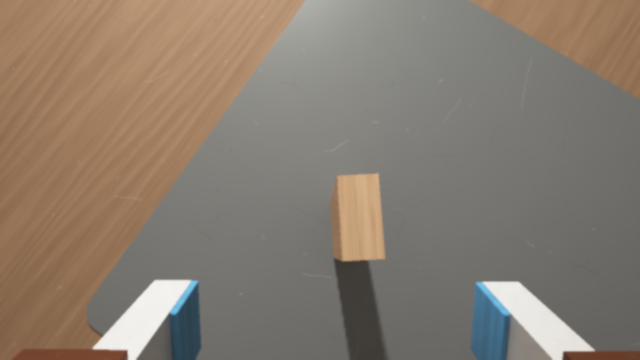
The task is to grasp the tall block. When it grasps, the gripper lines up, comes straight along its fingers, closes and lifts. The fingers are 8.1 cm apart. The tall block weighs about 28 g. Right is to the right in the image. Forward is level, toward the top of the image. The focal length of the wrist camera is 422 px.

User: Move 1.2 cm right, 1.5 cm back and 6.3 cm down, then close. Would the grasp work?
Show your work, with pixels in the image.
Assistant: Open fingertips: (264, 329) and (449, 329)
Their height above the table: 5.6 cm
Way in: clear.
Between the pads: nothing. They close 2.2 cm to the side of it.
Answer: No.
